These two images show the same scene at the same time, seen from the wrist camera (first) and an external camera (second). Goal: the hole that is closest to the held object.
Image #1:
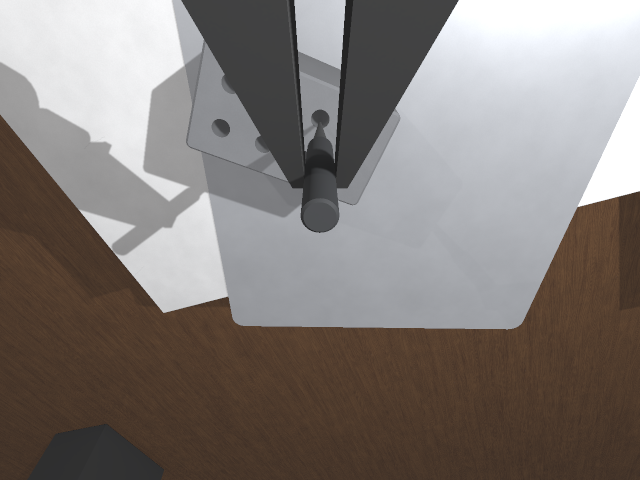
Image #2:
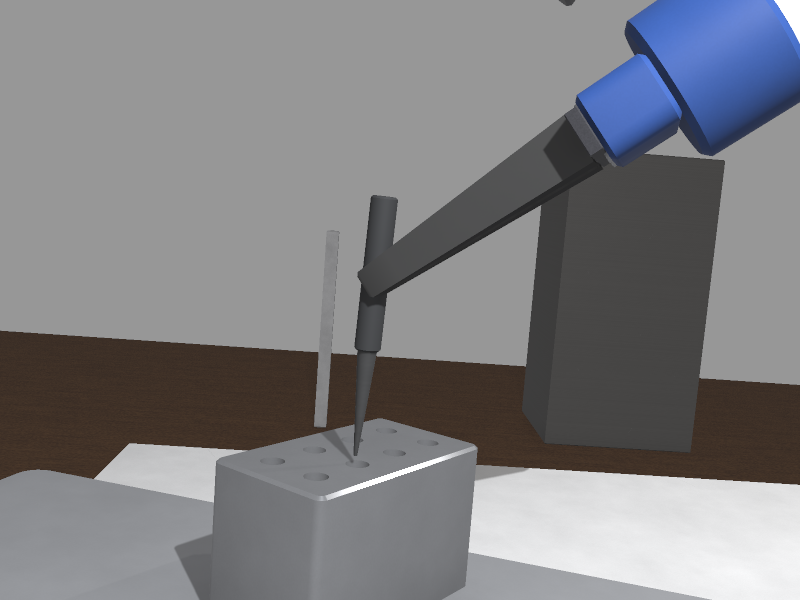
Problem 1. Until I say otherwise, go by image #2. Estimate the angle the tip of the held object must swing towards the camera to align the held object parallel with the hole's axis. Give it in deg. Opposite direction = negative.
+1
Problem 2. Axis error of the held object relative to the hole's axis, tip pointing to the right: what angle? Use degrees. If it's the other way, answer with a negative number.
-2
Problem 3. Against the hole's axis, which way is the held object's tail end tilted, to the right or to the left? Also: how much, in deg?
Right, 2 deg
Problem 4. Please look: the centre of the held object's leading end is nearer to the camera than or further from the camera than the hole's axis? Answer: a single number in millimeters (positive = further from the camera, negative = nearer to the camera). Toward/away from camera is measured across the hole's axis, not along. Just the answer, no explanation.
+0.6
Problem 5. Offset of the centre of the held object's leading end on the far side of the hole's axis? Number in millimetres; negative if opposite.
+0.6
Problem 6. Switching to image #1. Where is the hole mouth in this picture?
(320, 119)
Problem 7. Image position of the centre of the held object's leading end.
(319, 123)
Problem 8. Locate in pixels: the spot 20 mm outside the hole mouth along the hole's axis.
(319, 128)
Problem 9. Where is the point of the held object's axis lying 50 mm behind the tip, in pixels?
(319, 147)
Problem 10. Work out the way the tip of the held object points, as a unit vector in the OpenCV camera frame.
[0.00, -0.52, 0.85]
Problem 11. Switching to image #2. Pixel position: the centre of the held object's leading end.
(355, 455)
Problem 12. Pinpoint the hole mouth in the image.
(357, 464)
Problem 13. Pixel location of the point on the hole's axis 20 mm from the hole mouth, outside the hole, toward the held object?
(360, 424)
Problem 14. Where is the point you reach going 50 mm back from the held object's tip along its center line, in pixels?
(366, 355)
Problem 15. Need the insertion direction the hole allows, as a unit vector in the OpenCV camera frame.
[-0.08, 0.99, 0.12]
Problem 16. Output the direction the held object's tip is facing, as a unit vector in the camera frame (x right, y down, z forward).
[-0.12, 0.98, 0.14]
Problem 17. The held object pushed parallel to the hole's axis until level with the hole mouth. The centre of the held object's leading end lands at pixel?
(354, 463)
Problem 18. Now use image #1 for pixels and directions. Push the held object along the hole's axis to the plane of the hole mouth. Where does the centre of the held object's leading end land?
(320, 121)
